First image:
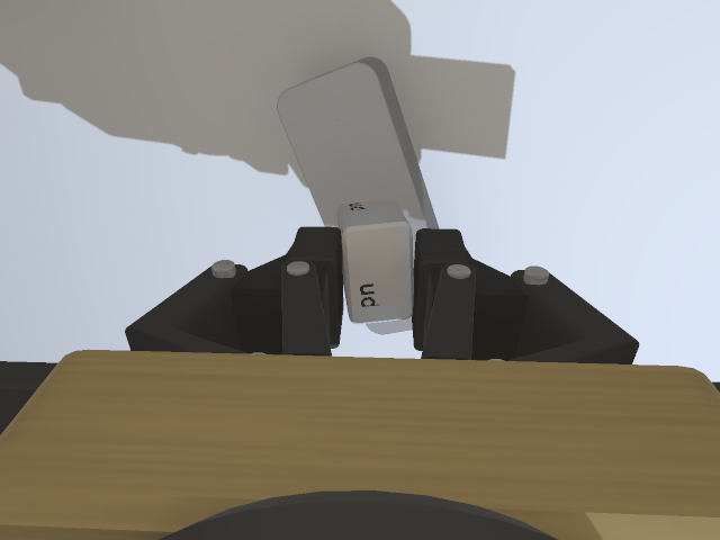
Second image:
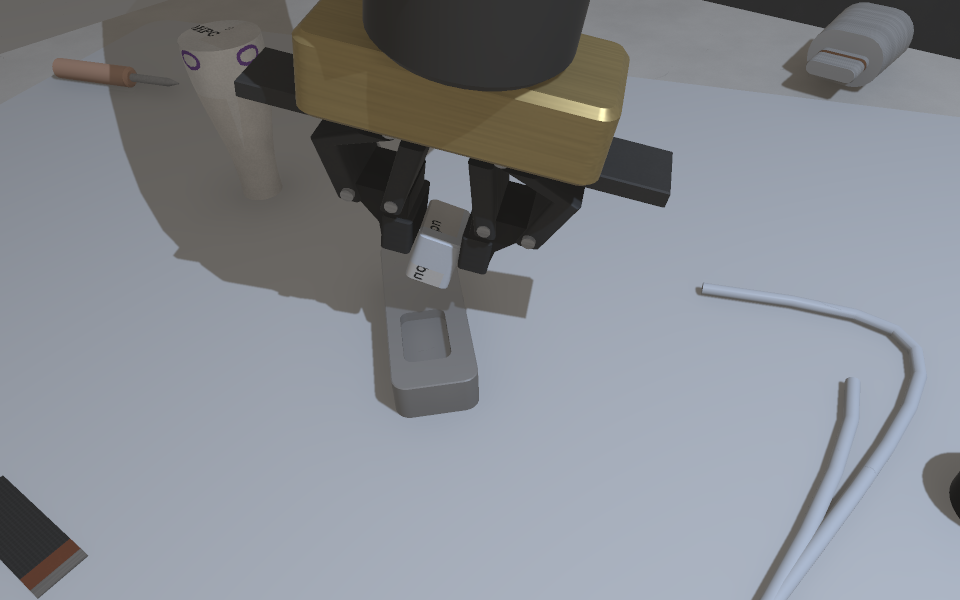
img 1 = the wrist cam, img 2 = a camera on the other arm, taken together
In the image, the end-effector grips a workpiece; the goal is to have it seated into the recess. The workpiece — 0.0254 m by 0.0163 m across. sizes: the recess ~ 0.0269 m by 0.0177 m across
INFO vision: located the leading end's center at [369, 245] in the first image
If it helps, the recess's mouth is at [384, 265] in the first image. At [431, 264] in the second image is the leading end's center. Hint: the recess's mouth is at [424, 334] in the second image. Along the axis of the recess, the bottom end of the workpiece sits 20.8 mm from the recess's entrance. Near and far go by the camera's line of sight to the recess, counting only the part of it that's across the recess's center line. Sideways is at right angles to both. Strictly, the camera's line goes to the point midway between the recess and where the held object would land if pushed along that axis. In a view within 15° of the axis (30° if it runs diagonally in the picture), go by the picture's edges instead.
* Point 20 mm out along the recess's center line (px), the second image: [420, 295]
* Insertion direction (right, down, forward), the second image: [0.02, 0.73, 0.68]
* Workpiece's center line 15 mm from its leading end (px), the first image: [376, 267]
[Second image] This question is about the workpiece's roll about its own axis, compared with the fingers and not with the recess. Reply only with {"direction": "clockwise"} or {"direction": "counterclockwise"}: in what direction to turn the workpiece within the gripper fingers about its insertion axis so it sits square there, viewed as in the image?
{"direction": "clockwise"}
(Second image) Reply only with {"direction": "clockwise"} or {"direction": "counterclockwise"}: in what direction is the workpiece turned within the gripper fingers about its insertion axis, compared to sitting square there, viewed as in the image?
{"direction": "counterclockwise"}
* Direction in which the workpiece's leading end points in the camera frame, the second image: [-0.32, 0.71, 0.63]
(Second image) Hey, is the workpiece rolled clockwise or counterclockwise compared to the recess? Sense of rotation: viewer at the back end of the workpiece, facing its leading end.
Clockwise
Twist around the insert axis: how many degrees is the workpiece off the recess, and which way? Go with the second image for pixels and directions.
17°, clockwise
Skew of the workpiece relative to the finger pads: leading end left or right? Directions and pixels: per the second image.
Left
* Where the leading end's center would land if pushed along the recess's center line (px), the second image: [435, 305]
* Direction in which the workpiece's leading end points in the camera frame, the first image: [-0.10, -0.39, 0.92]
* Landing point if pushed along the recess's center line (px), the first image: [384, 217]
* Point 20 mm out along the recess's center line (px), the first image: [371, 297]
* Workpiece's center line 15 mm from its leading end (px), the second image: [442, 234]
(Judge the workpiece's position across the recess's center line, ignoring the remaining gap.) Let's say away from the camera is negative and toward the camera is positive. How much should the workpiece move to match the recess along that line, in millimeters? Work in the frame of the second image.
+16.1 mm
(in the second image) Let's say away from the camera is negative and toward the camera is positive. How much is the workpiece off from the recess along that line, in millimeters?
-16.1 mm
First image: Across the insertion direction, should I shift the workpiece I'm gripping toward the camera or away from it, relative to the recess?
I should shift it away from the camera.
